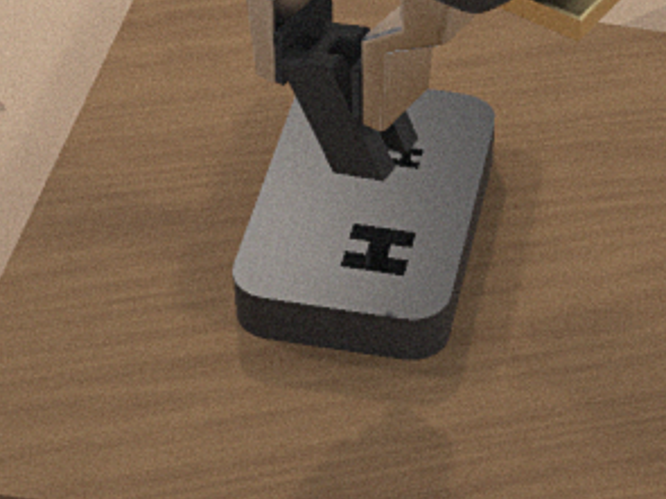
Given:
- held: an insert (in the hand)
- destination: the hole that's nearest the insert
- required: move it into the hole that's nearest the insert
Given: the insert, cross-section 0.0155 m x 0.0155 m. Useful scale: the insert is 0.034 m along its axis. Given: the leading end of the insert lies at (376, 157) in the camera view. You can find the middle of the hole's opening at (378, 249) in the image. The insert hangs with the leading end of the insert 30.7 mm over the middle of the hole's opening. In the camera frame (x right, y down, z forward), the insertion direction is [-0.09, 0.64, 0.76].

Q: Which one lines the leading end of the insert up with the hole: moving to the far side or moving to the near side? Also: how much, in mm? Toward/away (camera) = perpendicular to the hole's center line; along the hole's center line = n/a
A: 0.8 mm to the far side

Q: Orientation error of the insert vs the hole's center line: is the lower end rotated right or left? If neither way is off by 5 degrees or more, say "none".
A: Right

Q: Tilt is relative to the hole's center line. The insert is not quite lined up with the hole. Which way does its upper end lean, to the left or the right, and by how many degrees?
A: To the left, 20°

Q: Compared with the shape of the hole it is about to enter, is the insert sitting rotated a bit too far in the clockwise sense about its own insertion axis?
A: Yes

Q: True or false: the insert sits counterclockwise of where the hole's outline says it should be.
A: False.

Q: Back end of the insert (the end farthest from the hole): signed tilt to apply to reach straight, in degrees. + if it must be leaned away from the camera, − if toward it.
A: -4°
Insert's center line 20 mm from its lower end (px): (345, 91)
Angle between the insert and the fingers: 21 degrees
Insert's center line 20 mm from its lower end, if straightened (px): (376, 90)
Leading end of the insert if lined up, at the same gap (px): (377, 155)
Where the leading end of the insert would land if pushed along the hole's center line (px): (377, 251)
